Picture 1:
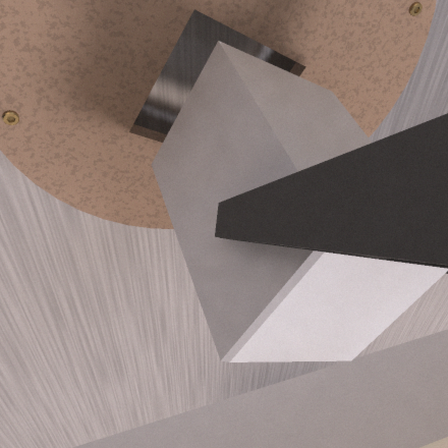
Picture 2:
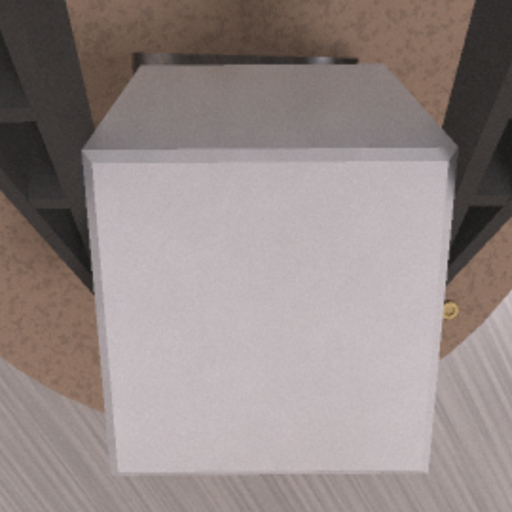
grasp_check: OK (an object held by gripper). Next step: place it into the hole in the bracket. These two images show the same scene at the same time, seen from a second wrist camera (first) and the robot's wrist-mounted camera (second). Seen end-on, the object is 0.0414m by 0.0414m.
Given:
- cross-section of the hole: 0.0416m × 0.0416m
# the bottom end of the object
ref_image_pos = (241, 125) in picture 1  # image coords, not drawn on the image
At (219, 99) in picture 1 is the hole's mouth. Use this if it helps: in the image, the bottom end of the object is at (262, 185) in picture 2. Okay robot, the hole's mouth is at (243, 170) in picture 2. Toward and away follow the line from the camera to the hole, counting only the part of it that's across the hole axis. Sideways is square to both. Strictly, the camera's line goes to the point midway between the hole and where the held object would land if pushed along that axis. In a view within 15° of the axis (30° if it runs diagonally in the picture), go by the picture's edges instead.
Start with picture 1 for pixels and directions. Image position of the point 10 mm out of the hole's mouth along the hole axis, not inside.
(229, 117)
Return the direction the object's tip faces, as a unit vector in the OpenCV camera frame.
[-0.36, -0.72, 0.59]
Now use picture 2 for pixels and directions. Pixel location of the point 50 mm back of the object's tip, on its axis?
(267, 274)
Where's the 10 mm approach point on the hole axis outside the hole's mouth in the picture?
(243, 183)
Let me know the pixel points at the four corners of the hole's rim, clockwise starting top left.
(131, 52), (359, 58), (343, 277), (139, 272)
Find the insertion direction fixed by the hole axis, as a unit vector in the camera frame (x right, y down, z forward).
[0.00, -0.48, 0.88]
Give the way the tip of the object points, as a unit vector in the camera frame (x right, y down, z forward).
[-0.01, -0.49, 0.87]
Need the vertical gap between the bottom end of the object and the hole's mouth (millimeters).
12.4 mm
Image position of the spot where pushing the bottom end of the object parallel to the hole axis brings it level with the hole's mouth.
(261, 170)
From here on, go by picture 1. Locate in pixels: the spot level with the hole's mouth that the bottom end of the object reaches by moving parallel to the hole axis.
(228, 102)
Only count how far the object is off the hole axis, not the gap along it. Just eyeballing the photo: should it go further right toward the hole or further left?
It should go further left.
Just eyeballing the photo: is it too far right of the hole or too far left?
It's too far right.
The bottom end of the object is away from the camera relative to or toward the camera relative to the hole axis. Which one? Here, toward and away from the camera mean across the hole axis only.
away
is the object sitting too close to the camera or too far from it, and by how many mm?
too far from the camera, 2.8 mm
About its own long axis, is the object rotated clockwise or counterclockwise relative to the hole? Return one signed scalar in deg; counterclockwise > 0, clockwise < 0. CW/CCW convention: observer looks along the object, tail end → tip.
2
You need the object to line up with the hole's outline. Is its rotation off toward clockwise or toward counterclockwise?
It's off toward counterclockwise.
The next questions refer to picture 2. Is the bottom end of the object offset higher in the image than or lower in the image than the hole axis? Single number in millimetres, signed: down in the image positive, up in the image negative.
-0.2
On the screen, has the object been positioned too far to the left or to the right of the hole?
It has been positioned too far to the right.
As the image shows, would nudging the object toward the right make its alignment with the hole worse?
Yes
